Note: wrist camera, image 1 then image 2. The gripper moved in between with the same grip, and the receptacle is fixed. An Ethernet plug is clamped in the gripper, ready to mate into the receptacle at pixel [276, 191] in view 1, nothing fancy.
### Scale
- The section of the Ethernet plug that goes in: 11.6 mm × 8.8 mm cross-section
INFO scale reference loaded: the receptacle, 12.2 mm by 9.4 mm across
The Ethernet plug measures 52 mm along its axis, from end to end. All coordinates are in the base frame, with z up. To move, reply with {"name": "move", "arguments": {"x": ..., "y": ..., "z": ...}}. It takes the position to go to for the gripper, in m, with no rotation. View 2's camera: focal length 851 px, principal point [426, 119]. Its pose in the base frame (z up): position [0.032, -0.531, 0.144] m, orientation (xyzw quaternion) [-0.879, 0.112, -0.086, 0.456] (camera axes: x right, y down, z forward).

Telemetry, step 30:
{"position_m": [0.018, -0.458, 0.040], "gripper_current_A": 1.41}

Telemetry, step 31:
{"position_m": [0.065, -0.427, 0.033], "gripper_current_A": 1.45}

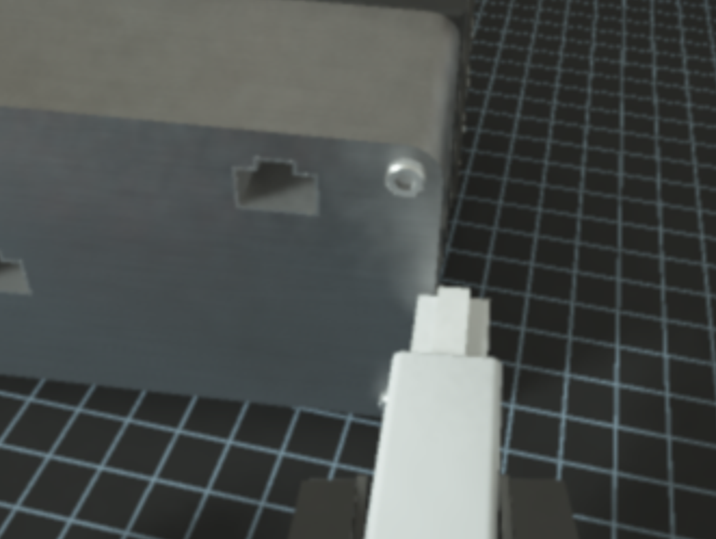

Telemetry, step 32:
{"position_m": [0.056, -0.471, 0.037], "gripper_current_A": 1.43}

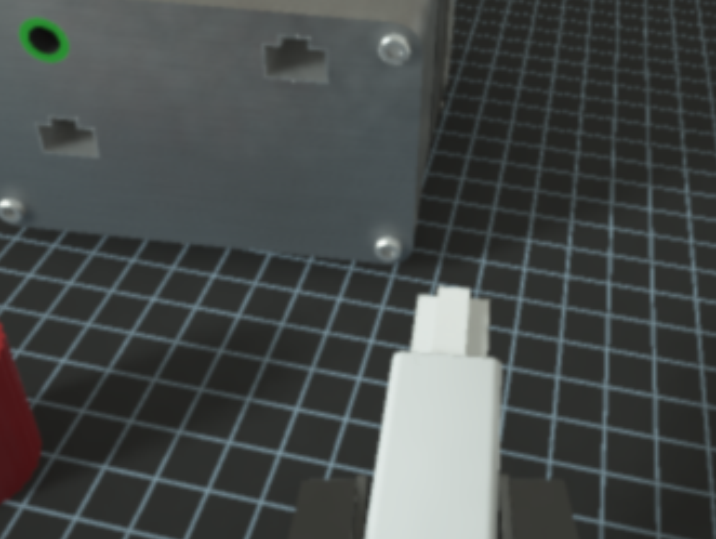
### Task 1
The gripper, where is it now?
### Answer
[0.056, -0.471, 0.037]
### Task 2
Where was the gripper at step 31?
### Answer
[0.065, -0.427, 0.033]
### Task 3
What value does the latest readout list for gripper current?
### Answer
1.43 A
